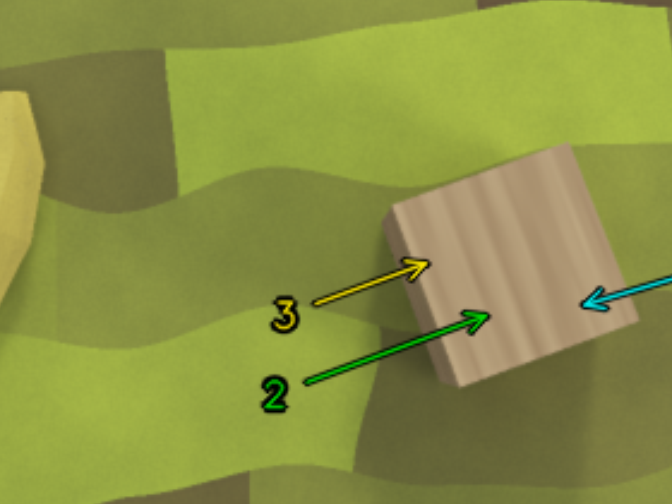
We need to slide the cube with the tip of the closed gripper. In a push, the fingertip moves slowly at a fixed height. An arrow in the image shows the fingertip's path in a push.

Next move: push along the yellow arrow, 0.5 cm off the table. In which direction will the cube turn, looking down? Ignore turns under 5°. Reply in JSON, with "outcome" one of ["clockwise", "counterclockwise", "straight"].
{"outcome": "clockwise"}
